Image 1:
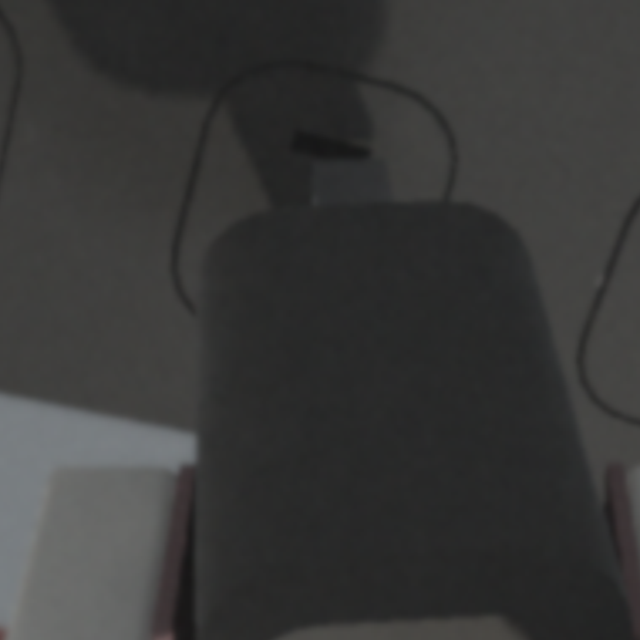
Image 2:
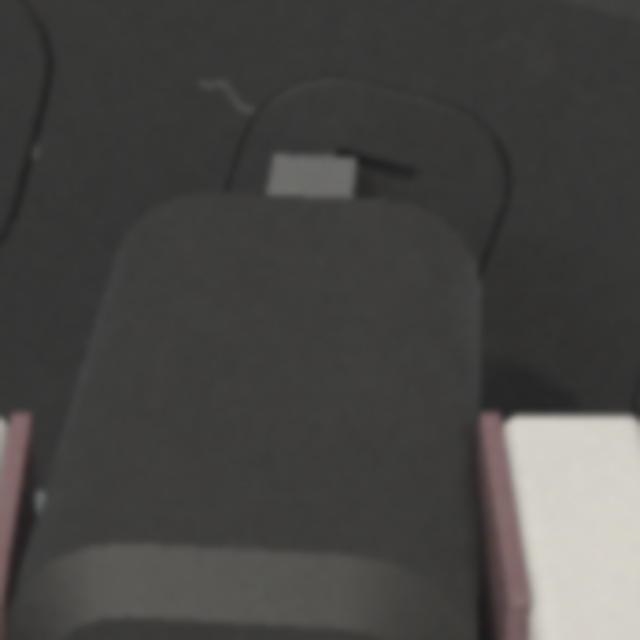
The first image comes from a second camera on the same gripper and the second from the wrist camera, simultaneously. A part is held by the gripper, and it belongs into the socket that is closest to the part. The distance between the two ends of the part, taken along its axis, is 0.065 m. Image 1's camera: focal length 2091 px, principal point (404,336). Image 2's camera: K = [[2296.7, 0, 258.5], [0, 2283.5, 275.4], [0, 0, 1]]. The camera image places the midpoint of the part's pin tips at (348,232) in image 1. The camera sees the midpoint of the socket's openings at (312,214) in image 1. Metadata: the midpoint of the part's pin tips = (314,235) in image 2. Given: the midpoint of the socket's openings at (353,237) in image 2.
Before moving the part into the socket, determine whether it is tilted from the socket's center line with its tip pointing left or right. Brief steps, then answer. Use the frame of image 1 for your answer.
Tip at (348,232)
50 mm back along its center line: (398,599)
If it were straight, that would be at (364,592)
The difference has a component of 34.3 px right
At about 15.38 px/mm, that's 34.3 / 15.38 = 2.2 mm
Its tail end leans asin(2.2 / 50) = 3° that way, so its tip points left
Final answer: Left
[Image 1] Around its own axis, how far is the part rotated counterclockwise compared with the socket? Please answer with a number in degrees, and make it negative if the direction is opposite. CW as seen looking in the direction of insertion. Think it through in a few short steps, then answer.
Across its tip, its midline runs from (312,233) to (385,230)
Matched to the socket, that would run from (313,224) to (384,239)
So it's rolled about 16° counterclockwise
Final answer: 16
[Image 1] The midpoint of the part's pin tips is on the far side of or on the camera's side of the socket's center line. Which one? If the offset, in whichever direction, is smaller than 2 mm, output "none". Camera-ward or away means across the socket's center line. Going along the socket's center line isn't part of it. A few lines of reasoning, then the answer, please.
Image 1: tip at (348,232), socket at (312,214)
Image 2: tip at (314,235), socket at (353,237)
Let g be the gap along the axis, d the offset away from image 1's camera, and s the offset to the right in image 1
s ≈ 3.1 mm
In image 1 it looks 1.5 mm out along the axis: 0.46 g + 0.89 d - 0.02 s = 1.5
In image 2 it looks -0.2 mm out along the axis: 0.47 g - 0.88 d = -0.2
Solving: g = 1.5 mm, d = 1.0 mm
Final answer: none
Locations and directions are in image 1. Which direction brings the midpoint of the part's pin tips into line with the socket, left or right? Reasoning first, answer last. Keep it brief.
Tip at (348,232), socket at (312,214)
Gap along the axis ≈ 1.5 mm
Pushed straight in, it lands at (348,223)
Its miss has a component of 36.0 px right
Scale that way ≈ 11.65 px/mm
Offset = 36.0 / 11.65 = 3.1 mm
Final answer: Left
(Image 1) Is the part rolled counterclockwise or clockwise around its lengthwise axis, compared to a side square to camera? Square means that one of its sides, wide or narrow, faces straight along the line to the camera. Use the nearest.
Clockwise
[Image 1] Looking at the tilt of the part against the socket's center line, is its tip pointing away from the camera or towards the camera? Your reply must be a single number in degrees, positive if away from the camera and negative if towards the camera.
-1
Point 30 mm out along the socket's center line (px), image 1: (314,402)
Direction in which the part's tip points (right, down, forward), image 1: [-0.09, -0.52, 0.85]
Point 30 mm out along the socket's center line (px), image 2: (350,442)
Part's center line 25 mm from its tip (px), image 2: (290,398)
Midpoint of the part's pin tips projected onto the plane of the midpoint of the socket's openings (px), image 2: (314,226)
